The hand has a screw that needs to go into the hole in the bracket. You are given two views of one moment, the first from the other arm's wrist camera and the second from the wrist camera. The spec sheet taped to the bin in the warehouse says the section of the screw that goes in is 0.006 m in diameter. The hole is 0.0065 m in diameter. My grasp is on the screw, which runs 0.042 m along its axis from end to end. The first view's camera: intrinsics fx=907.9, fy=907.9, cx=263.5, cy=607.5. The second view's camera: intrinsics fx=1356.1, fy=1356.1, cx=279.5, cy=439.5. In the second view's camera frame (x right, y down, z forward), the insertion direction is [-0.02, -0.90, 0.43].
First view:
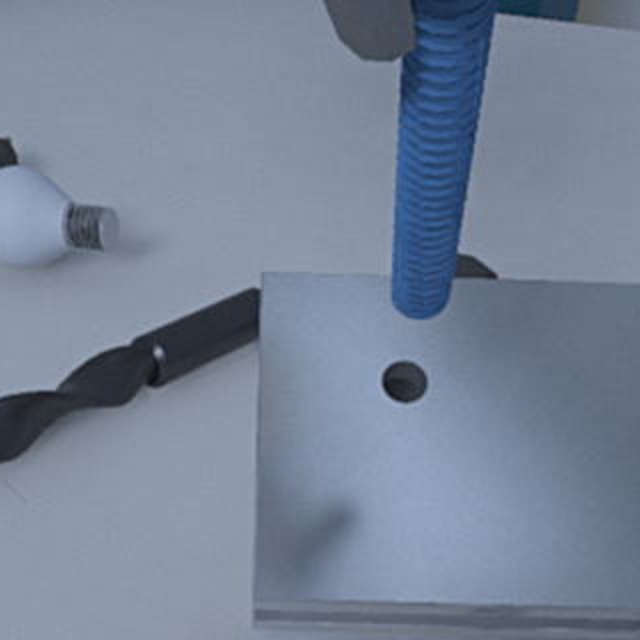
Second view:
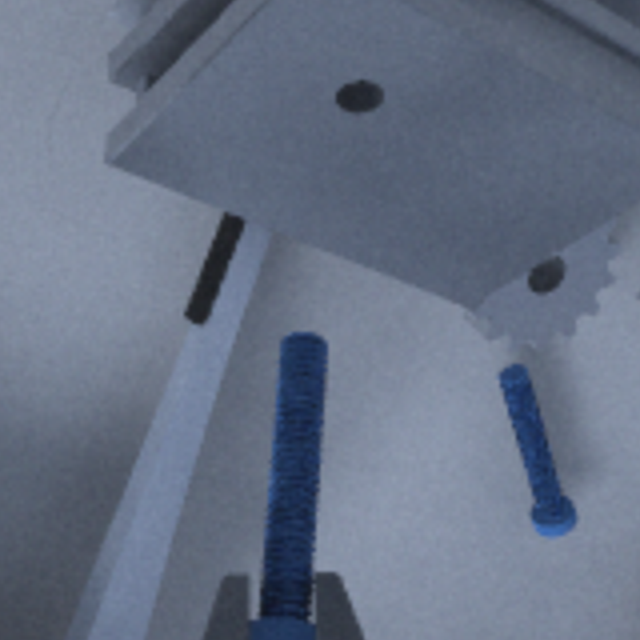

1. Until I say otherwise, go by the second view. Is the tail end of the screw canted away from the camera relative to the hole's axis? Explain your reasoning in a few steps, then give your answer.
If it were straight, the screw would be seen about 61° from end-on
It's seen about 56° from end-on
Its tail end leans 61 - 56 = 5° towards the camera, so its tip points away from the camera
So: no
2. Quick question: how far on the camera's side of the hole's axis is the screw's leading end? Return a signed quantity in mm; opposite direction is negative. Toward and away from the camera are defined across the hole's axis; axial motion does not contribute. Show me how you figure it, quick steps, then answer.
The second view: tip at [304, 344], hole at [359, 97]
The first view: tip at [420, 295], hole at [404, 381]
Let g be the gap along the axis, d the offset away from the second view's camera, and s the offset to the right in the second view
s ≈ -8.4 mm
In the second view it looks 28.7 mm out along the axis: 0.77 g + 0.64 d + 0.02 s = 28.7
In the first view it looks -1.5 mm across the axis (right is positive): 0.85 d + 0.52 s = -1.5
Solving: g = 34.7 mm, d = 3.4 mm
So: -3.4
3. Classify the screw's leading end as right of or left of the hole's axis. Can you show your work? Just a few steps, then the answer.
Tip at [304, 344], hole at [359, 97]
Gap along the axis ≈ 34.6 mm
Pushed straight in, it lands at [296, 117]
Its miss has a component of 64.0 px left
Scale that way ≈ 7.59 px/mm
Offset = 64.0 / 7.59 = 8.4 mm
So: left
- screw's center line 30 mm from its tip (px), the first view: [446, 42]
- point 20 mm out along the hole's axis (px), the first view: [433, 303]
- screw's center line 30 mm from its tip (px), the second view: [288, 566]
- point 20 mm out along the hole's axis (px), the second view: [367, 224]
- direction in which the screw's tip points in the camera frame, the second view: [0.07, -0.86, 0.51]
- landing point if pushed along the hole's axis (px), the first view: [373, 435]
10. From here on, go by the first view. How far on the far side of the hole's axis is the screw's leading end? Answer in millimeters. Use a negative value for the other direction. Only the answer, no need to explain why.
-9.0
